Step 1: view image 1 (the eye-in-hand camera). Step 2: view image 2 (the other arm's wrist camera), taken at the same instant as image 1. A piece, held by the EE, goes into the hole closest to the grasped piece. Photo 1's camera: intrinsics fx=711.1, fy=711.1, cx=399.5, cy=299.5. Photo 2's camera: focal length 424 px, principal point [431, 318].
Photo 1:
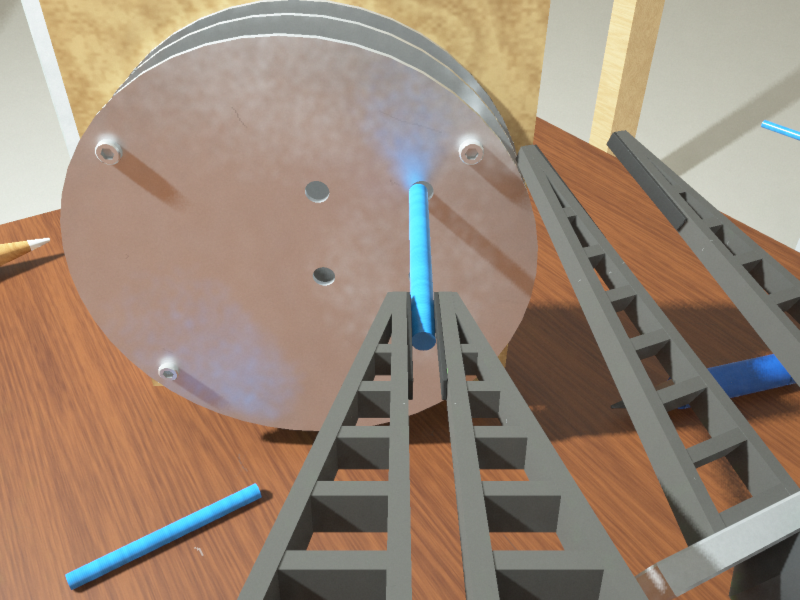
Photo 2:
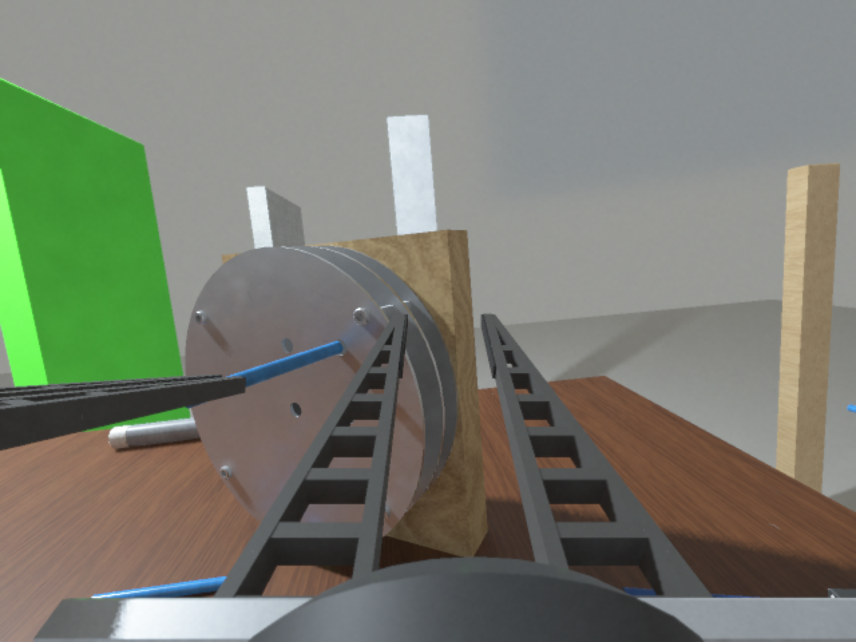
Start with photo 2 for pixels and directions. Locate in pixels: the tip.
[337, 347]
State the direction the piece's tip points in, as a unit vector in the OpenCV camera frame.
[0.46, -0.17, 0.87]
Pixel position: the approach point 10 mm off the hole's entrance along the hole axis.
[323, 353]
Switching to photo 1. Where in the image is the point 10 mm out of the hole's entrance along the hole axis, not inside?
[422, 209]
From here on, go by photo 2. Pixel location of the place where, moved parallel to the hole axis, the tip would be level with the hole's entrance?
[338, 347]
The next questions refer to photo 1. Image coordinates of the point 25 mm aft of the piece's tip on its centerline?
[420, 240]
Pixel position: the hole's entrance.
[421, 191]
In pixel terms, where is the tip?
[418, 192]
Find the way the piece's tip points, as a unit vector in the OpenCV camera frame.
[0.00, -0.61, 0.79]
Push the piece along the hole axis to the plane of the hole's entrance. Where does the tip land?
[418, 191]
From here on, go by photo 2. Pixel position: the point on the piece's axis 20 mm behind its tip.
[302, 359]
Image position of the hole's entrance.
[339, 347]
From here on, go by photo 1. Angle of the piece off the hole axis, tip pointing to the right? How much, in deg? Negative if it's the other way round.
0
